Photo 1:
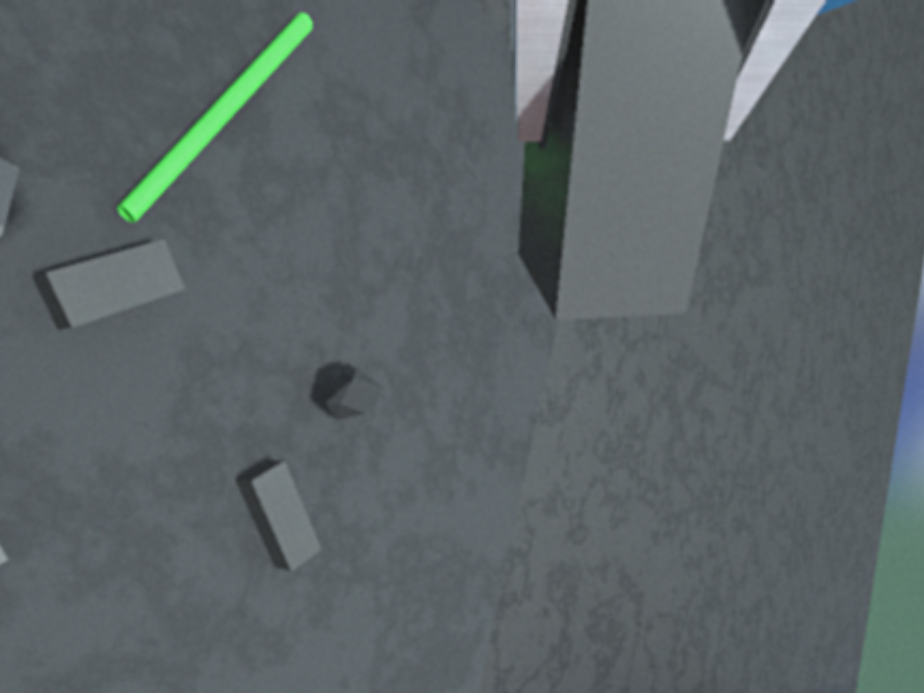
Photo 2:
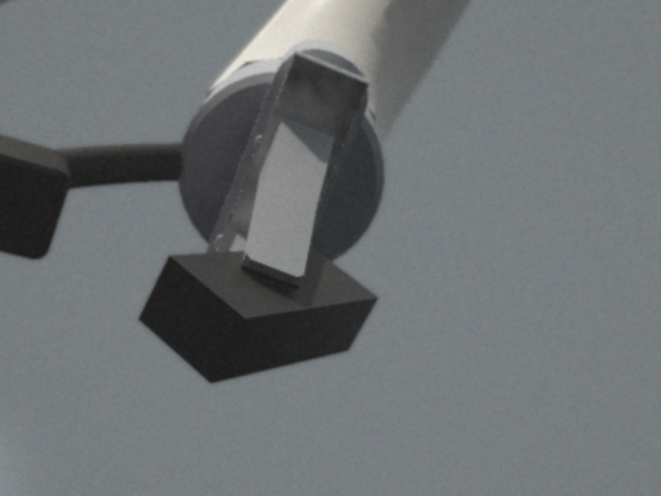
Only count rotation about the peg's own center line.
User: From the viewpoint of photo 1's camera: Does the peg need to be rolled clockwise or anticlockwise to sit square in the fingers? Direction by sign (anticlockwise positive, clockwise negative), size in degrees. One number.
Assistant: -5
